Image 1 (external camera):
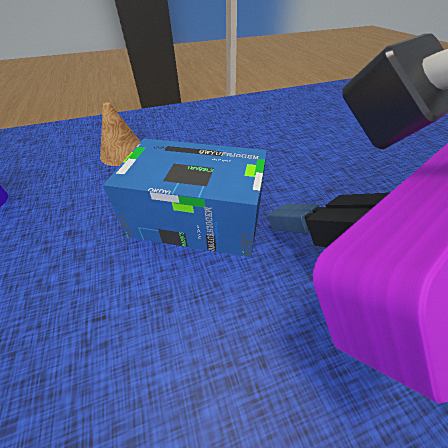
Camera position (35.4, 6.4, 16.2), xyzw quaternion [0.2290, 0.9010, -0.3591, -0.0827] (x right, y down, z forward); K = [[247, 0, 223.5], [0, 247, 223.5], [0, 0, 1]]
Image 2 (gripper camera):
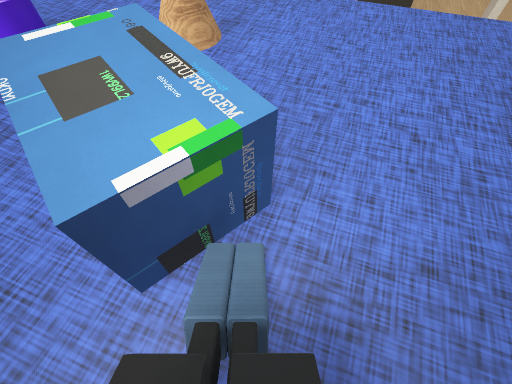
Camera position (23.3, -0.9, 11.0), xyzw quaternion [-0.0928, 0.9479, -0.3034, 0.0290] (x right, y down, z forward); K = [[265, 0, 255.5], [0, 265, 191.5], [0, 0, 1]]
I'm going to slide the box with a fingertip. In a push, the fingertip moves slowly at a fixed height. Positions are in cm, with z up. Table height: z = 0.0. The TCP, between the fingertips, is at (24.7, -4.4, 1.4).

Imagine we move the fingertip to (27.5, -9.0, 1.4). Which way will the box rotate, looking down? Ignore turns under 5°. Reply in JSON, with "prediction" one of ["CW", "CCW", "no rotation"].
{"prediction": "CCW"}
